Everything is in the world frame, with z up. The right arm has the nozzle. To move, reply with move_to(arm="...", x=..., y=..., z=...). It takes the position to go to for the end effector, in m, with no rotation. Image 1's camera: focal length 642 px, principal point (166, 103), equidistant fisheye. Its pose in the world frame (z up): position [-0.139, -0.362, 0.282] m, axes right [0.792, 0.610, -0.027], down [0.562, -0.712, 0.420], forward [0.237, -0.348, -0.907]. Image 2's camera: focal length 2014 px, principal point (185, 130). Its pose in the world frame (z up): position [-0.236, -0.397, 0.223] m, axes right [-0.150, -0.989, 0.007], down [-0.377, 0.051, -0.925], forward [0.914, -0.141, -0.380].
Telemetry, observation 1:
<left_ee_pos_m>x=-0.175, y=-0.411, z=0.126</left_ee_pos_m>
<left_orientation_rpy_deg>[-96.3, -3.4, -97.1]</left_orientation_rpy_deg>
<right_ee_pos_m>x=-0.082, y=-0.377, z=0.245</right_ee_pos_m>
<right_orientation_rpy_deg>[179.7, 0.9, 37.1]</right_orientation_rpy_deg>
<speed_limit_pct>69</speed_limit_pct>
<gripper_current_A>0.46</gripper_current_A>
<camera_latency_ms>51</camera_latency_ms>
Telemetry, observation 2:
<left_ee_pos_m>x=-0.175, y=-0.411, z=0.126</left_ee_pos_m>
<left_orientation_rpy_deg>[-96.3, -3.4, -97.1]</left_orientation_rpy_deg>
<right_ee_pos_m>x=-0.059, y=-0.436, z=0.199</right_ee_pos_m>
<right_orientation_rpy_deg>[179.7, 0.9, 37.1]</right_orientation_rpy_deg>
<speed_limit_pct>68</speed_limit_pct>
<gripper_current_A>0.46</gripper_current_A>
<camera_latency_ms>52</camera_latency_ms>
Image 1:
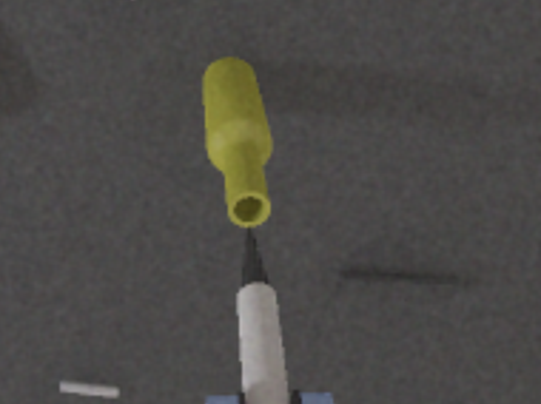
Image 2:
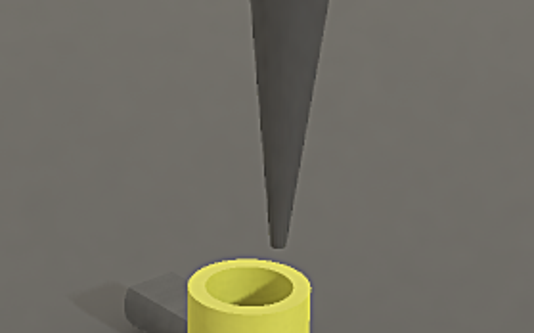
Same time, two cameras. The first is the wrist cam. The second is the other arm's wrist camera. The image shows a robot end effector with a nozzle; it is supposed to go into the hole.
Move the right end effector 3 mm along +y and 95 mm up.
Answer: move_to(arm="right", x=-0.059, y=-0.433, z=0.294)

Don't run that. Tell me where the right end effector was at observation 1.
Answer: x=-0.082, y=-0.377, z=0.245

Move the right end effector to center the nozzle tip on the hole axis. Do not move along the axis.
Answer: move_to(arm="right", x=-0.062, y=-0.433, z=0.199)
